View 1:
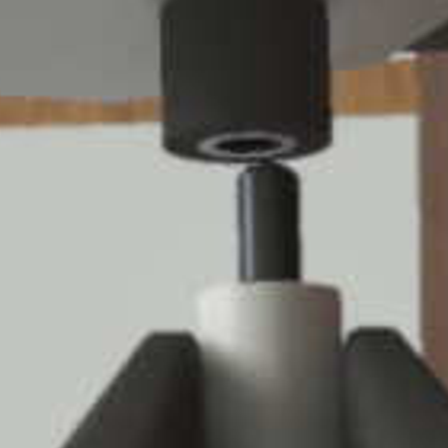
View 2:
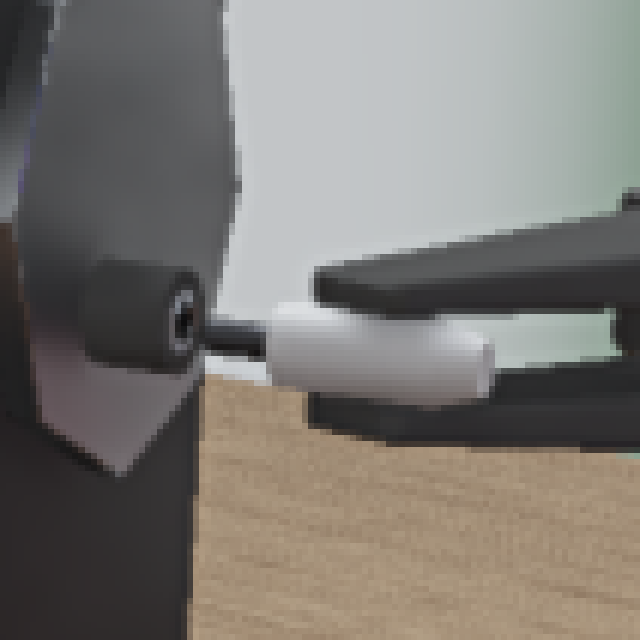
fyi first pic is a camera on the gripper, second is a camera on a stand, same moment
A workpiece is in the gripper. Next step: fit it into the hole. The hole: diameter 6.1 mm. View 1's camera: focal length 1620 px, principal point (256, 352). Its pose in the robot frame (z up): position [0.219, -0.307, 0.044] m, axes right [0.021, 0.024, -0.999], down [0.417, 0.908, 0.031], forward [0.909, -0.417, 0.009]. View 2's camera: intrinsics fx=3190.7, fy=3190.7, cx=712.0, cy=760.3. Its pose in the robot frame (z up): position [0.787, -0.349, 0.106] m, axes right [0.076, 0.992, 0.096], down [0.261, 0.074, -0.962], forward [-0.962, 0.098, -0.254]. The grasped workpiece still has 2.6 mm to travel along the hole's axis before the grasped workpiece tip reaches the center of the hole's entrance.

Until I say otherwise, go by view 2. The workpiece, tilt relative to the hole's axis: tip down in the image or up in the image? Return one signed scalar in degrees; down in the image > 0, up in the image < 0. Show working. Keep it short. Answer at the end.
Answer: Tip at (206, 335)
30 mm back along its center line: (412, 360)
If it were straight, that would be at (410, 362)
The difference has a component of 2.5 px up in the image
At about 7.36 px/mm, that's 2.5 / 7.36 = 0.3 mm
Its back end leans asin(0.3 / 30) = 1° that way, so its tip points down in the image
=> 1

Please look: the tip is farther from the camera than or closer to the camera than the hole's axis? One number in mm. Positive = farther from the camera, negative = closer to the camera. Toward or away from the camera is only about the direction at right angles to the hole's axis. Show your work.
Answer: View 2: tip at (206, 335), hole at (183, 322)
View 1: tip at (268, 168), hole at (247, 144)
Let g be the gap along the axis, d the offset away from view 2's camera, and s the offset downward in view 2
s ≈ 1.4 mm
In view 2 it looks 3.3 mm out along the axis: 0.92 g + 0.38 d = 3.3
In view 1 it looks 2.1 mm out along the axis: 0.97 g - 0.23 d + 0.03 s = 2.1
Solving: g = 2.7 mm, d = 2.3 mm
=> 2.3

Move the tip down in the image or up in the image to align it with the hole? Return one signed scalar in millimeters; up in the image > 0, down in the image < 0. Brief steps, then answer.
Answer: Tip at (206, 335), hole at (183, 322)
Gap along the axis ≈ 2.6 mm
Pushed straight in, it lands at (188, 333)
Its miss has a component of 10.3 px down in the image
Scale that way ≈ 7.27 px/mm
Offset = 10.3 / 7.27 = 1.4 mm
=> 1.4

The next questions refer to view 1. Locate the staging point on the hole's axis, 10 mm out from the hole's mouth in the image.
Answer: (250, 256)

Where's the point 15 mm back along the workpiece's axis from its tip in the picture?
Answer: (271, 339)

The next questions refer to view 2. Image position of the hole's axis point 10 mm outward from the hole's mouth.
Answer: (251, 331)

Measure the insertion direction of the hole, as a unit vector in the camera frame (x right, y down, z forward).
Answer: [-0.97, -0.15, 0.21]

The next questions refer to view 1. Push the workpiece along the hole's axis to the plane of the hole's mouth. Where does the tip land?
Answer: (267, 138)
